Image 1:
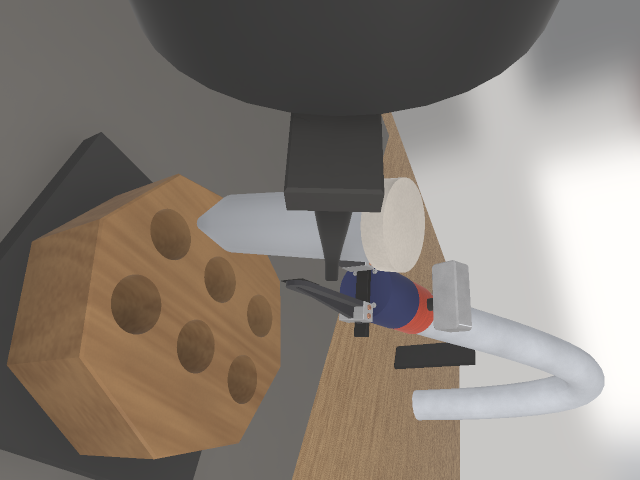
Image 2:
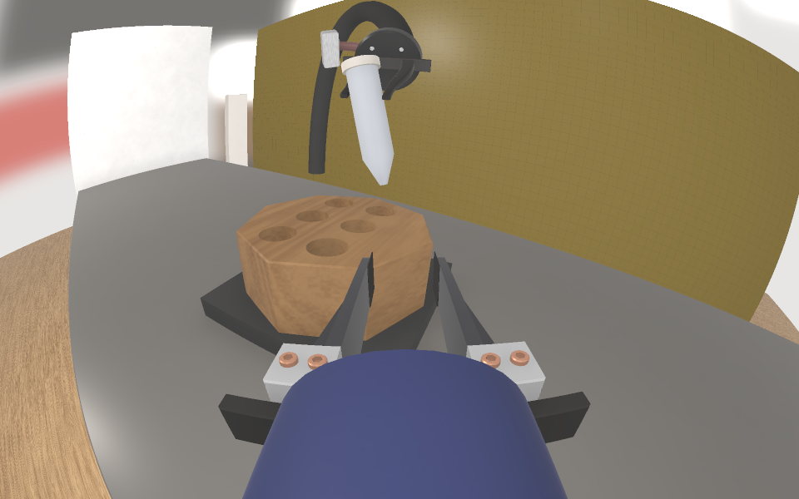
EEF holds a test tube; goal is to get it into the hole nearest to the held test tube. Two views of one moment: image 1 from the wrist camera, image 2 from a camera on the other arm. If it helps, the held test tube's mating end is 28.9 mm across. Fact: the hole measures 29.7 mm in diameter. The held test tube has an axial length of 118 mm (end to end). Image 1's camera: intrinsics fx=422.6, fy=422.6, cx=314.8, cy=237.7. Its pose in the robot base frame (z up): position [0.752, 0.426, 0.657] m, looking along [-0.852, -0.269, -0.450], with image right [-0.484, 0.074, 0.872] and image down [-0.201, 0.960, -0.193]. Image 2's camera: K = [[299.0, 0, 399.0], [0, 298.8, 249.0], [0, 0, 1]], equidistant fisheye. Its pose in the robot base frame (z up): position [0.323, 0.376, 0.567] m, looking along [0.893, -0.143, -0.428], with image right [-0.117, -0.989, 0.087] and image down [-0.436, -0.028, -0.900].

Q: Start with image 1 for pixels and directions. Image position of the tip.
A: [202, 223]
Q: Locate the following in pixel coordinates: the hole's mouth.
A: [171, 234]
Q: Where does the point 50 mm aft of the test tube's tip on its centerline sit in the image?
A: [270, 223]
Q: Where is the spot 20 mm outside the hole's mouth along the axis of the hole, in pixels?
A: [198, 227]
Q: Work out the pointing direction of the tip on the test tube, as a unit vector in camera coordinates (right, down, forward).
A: [-0.79, -0.03, 0.61]
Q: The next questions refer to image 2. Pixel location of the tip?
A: [383, 184]
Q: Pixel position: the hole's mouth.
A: [381, 210]
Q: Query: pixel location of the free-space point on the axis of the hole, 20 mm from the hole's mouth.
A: [382, 190]
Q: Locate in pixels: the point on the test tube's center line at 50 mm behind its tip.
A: [373, 131]
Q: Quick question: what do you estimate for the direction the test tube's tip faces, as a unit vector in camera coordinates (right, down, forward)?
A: [0.18, 0.93, 0.33]
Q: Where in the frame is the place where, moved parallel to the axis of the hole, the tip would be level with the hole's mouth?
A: [381, 210]
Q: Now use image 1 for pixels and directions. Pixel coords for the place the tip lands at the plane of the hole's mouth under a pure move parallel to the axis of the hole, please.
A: [168, 232]
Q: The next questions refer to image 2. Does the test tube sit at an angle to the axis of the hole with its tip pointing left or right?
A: Right
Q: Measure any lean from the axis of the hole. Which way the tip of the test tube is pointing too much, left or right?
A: It points too much to the right.
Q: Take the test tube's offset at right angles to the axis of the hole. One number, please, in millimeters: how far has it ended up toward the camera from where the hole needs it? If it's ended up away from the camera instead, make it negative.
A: -2.1 mm
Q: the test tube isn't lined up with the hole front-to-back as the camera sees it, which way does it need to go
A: forward, toward the camera
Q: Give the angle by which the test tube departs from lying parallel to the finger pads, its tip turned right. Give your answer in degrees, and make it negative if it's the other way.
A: +16
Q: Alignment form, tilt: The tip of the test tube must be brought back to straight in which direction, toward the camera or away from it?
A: The tip must be brought back 6° away from the camera.
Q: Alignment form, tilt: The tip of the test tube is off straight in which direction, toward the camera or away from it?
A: The tip is off straight by 6° toward the camera.
